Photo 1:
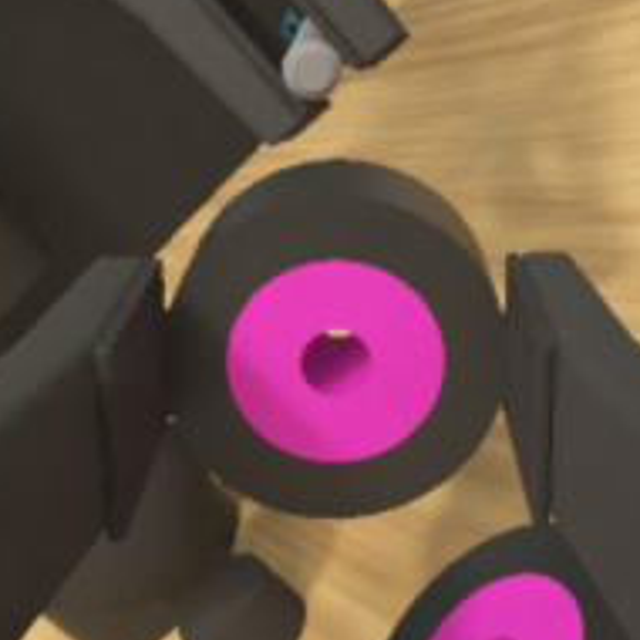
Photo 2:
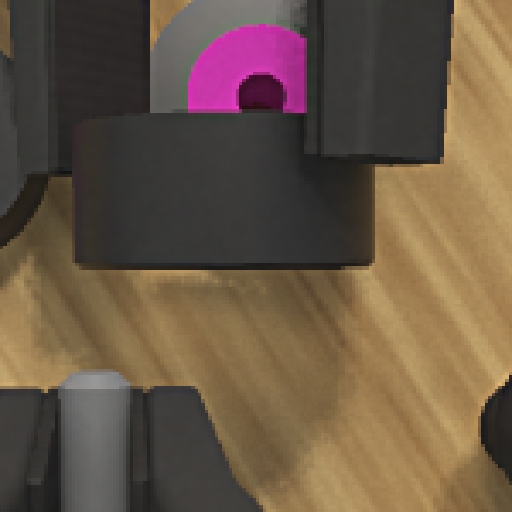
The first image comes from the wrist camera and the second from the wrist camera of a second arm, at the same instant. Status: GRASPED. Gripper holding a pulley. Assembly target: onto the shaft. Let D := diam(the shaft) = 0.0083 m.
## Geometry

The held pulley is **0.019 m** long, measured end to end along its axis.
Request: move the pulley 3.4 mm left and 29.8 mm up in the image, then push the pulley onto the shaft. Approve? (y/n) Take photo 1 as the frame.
Yes. It's already straight, so go ahead.
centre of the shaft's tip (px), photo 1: x=312, y=71
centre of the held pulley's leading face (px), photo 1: x=339, y=305
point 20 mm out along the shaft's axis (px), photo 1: x=304, y=97
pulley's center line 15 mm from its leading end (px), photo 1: x=337, y=350
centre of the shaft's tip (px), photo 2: x=94, y=372
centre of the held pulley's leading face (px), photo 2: x=223, y=267
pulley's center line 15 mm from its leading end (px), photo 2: x=223, y=157
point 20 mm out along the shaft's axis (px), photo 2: x=93, y=197
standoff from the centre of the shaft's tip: 11.5 mm
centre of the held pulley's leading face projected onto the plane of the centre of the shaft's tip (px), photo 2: x=224, y=351
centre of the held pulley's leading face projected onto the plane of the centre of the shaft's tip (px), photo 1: x=341, y=277
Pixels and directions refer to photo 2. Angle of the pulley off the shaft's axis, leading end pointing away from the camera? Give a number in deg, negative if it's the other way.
0
